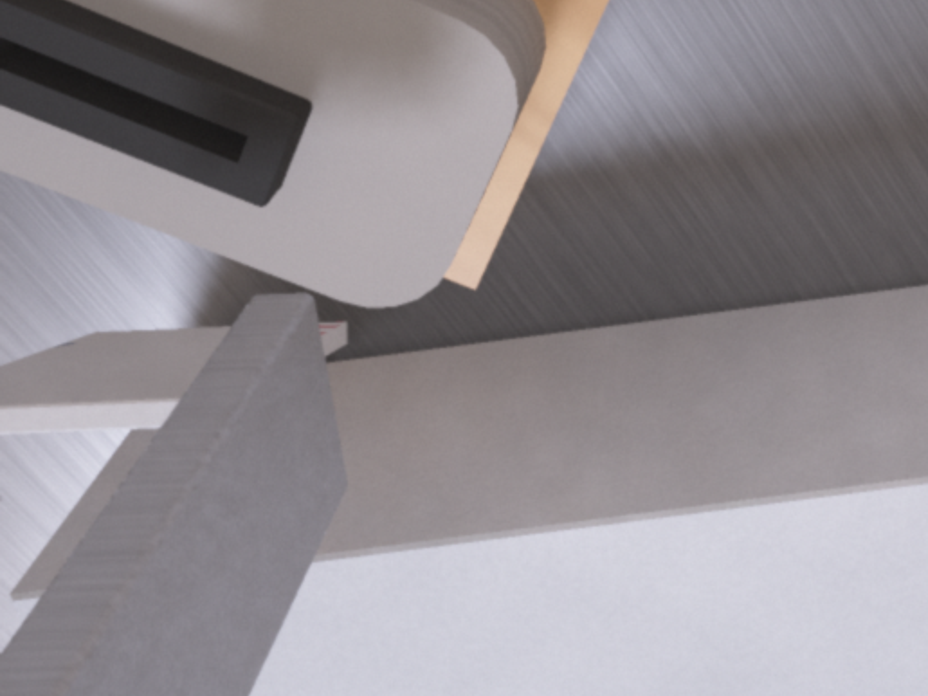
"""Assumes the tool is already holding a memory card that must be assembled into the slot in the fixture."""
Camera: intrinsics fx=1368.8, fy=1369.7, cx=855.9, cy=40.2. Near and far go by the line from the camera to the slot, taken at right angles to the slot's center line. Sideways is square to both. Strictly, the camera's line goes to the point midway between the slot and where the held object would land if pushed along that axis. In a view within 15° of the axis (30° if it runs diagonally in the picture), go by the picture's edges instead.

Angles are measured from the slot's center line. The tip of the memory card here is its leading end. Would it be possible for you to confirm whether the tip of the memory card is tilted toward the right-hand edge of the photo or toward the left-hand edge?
It is tilted toward the right-hand edge.
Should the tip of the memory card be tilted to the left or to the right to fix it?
The tip should be tilted to the left.
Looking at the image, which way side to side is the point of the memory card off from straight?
Right
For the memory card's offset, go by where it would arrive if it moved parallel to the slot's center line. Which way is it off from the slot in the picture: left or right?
Right
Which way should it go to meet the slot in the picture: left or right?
Left
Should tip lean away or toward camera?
toward
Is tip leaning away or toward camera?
away
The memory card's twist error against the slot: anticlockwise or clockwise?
The twist error is anticlockwise.
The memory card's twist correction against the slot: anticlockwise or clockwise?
The twist correction is clockwise.
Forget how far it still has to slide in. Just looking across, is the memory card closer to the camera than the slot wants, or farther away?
farther away
